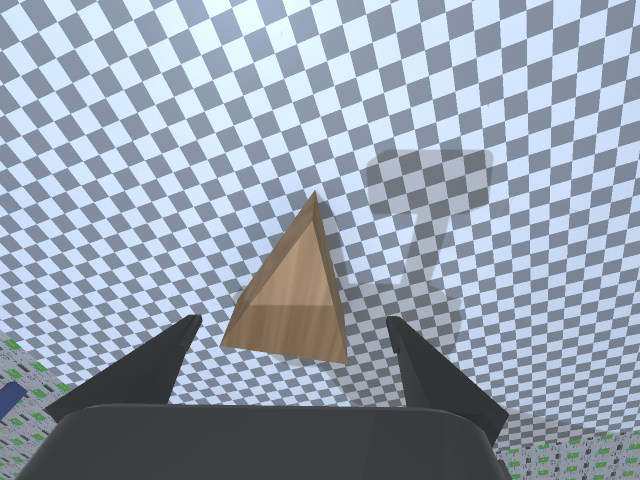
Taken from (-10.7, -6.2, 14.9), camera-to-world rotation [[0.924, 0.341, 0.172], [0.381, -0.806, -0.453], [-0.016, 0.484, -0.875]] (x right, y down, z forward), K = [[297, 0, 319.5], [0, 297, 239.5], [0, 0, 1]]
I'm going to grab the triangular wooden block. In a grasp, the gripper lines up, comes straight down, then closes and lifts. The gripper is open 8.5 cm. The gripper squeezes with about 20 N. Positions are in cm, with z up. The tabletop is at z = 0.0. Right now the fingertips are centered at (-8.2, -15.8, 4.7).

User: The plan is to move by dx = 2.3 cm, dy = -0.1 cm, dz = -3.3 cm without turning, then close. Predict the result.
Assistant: A finger hits the triangular wooden block on the way in.

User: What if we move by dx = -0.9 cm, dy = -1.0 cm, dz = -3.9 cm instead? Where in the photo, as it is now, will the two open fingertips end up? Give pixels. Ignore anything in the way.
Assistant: (207, 277) and (352, 278)
